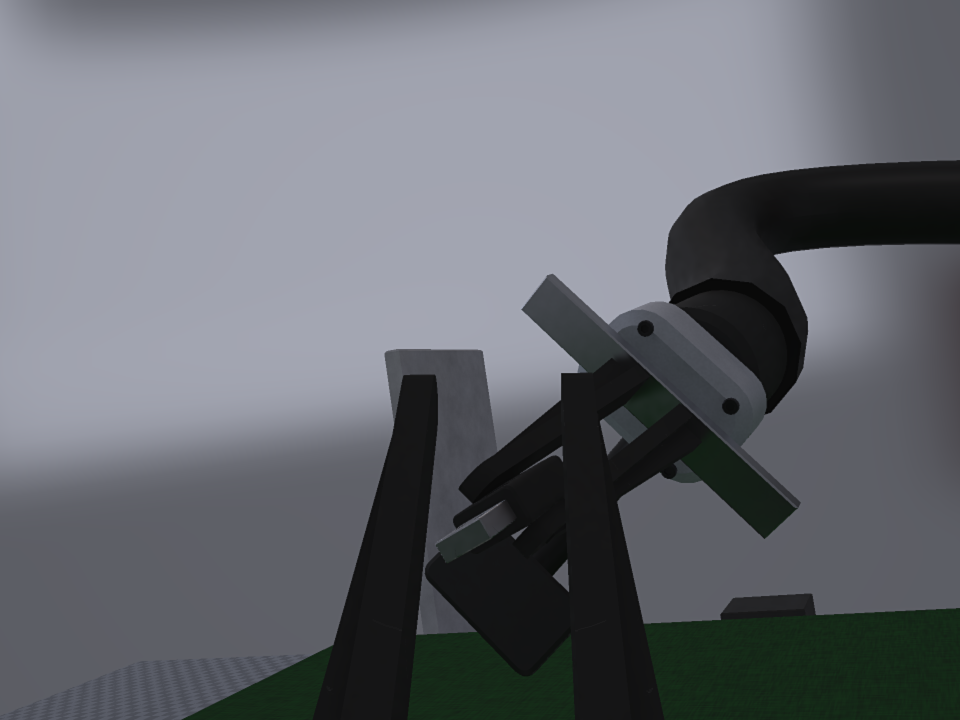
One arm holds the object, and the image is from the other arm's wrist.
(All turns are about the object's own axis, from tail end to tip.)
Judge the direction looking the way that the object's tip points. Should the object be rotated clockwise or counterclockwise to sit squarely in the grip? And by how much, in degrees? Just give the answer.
Clockwise, 16 deg
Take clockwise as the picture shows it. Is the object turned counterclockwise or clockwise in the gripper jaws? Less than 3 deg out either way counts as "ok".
Clockwise
